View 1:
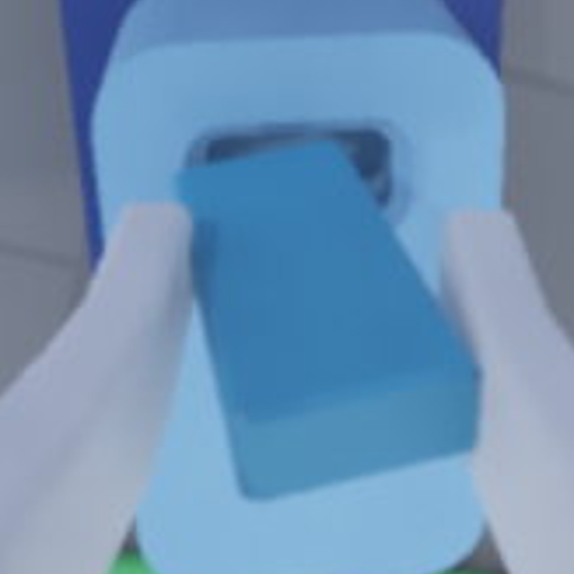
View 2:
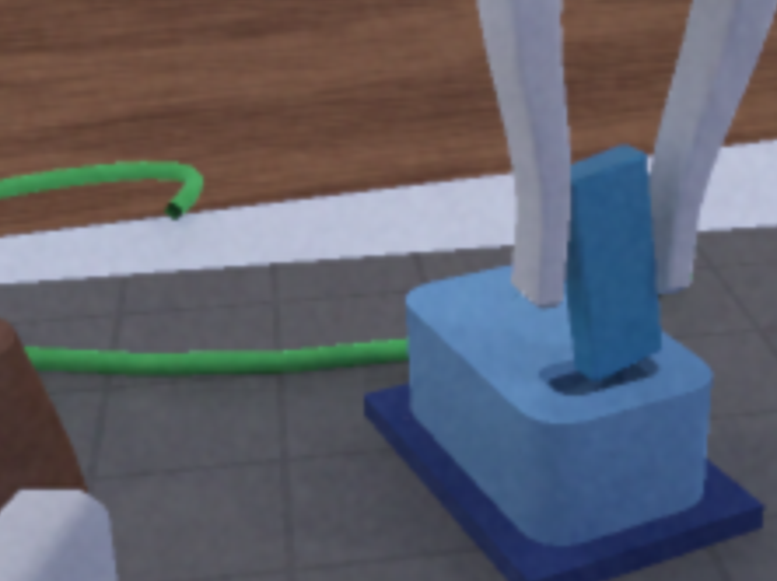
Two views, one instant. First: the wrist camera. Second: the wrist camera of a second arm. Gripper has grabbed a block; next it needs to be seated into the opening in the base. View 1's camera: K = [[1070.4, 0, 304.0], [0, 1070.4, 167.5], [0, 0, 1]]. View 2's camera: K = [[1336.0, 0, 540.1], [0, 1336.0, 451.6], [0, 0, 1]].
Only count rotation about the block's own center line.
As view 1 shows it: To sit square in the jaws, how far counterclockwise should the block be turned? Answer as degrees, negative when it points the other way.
-8.1
